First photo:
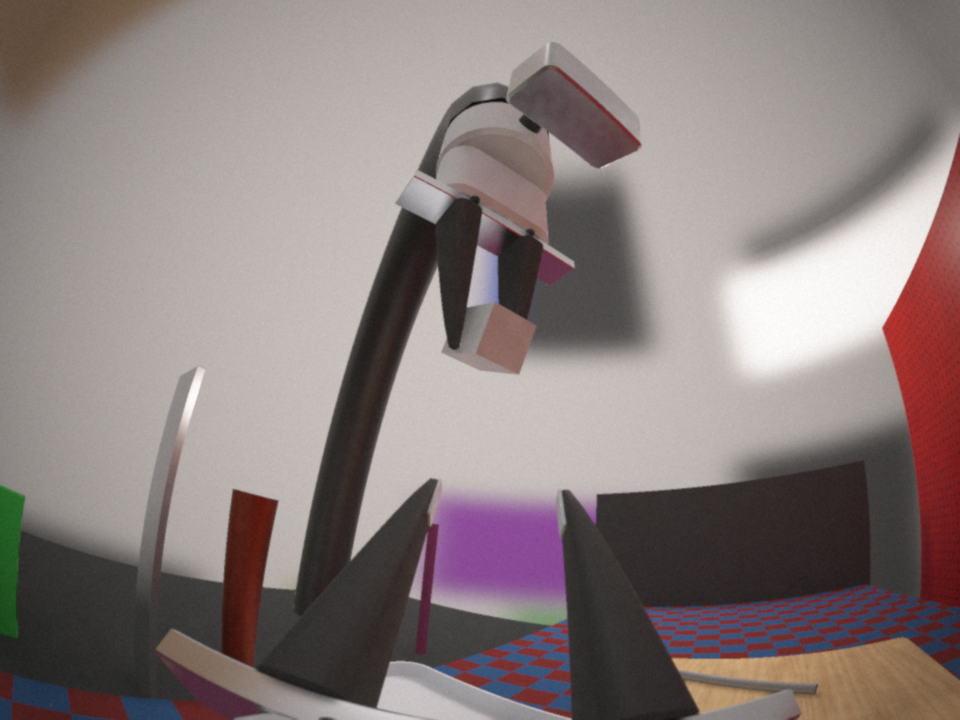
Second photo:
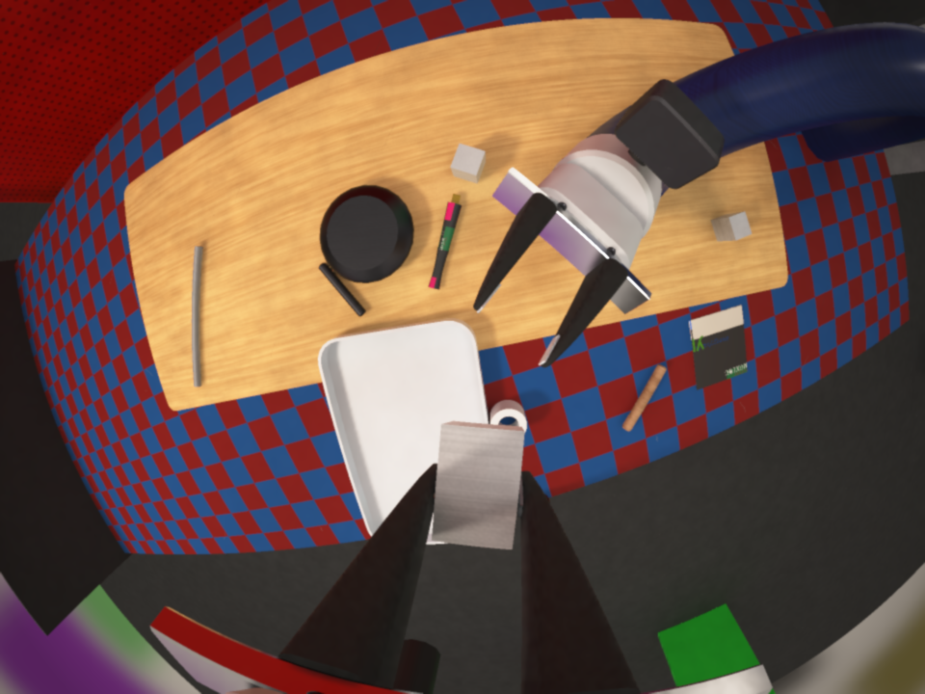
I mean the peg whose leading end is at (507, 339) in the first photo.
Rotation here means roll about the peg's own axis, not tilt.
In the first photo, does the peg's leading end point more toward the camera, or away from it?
toward
